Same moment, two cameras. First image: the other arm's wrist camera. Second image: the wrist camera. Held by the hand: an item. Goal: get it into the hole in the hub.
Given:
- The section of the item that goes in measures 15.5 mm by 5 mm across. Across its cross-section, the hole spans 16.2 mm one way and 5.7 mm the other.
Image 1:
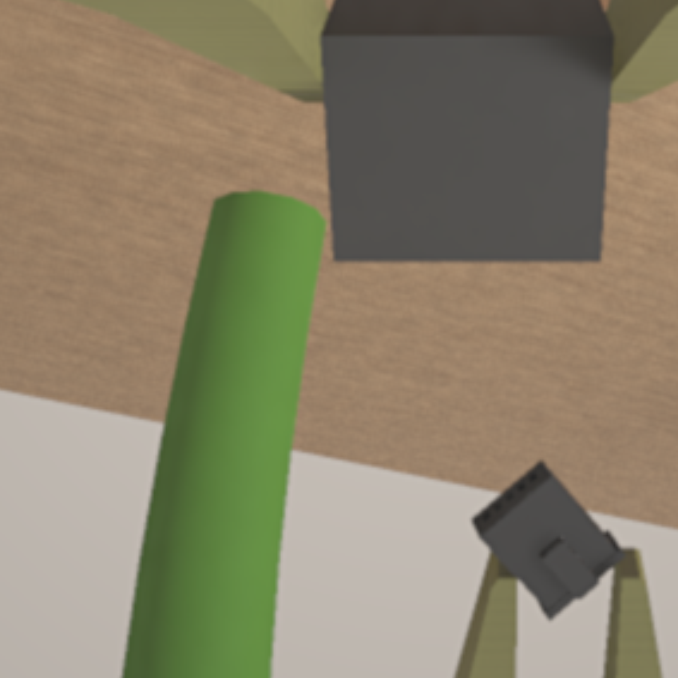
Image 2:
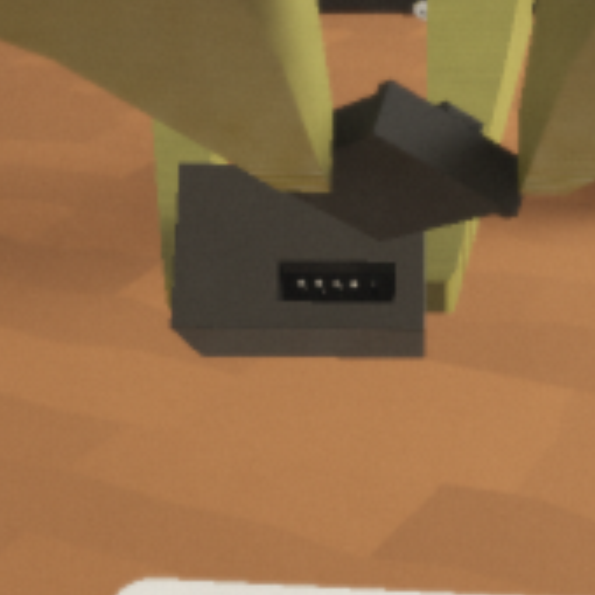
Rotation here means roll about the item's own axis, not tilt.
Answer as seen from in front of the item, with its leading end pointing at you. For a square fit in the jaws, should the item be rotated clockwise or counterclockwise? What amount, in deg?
clockwise, 20 deg
